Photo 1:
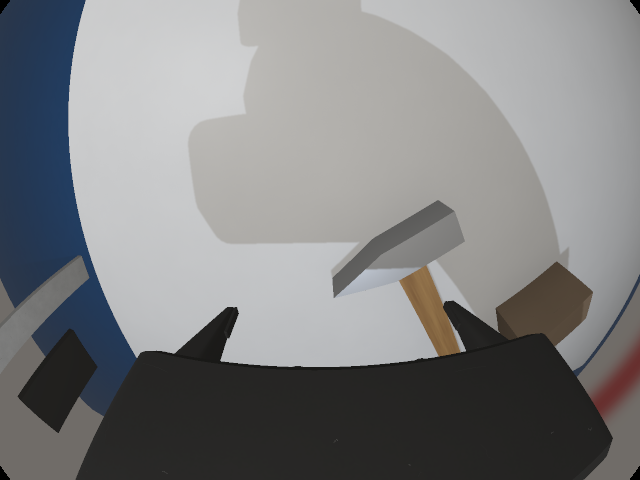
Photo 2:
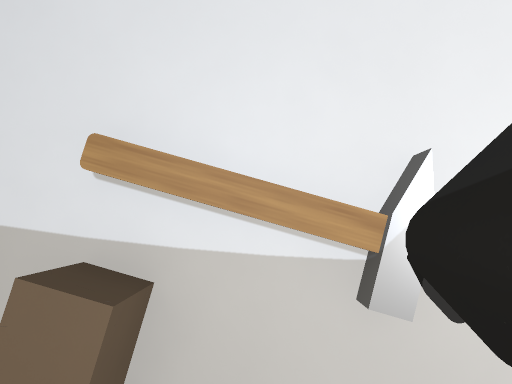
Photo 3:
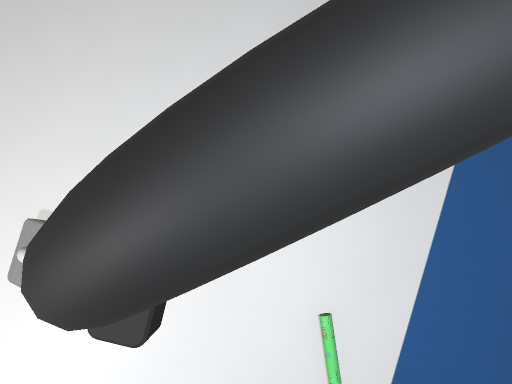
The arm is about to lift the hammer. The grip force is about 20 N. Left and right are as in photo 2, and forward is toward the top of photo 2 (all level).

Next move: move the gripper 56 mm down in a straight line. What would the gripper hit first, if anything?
The hammer
